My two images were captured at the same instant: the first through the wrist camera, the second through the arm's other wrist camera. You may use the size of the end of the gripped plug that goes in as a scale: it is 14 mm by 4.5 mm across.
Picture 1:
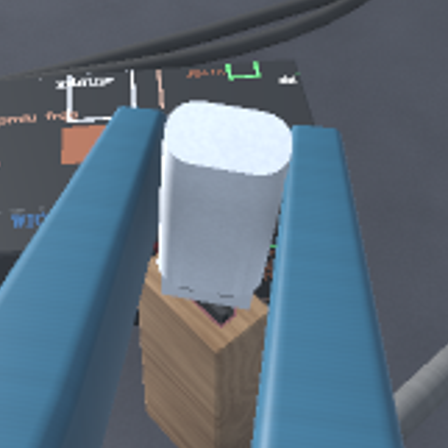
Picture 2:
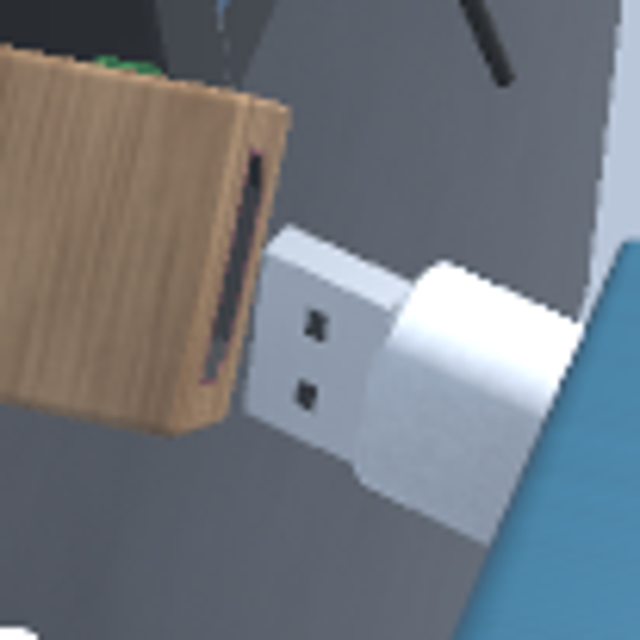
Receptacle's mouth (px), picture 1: (201, 289)
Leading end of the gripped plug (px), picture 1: (207, 289)
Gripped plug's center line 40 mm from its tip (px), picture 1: (225, 155)
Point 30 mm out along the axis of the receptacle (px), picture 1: (200, 155)
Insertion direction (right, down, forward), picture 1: [-0.01, 0.82, 0.57]
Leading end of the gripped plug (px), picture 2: (270, 310)
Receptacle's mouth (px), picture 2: (236, 265)
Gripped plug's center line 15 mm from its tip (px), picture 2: (483, 411)
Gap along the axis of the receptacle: 2.9 mm
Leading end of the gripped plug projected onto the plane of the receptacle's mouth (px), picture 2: (225, 301)
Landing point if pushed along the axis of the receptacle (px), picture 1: (207, 300)

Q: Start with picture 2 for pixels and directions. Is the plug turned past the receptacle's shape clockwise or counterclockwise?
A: counterclockwise

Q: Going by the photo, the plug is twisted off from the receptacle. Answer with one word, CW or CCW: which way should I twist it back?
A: CW

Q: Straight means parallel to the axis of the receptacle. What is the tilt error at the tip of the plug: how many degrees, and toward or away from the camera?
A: 6° away from the camera

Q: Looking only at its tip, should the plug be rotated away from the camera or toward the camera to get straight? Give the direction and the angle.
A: Toward the camera, 6°

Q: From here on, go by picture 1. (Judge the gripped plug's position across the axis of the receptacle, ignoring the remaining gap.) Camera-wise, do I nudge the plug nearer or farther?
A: farther

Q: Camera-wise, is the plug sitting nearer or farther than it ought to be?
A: nearer

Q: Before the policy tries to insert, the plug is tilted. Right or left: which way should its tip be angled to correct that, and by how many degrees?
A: Right, 3 degrees

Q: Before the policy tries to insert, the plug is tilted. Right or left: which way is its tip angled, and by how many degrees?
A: Left, 3 degrees
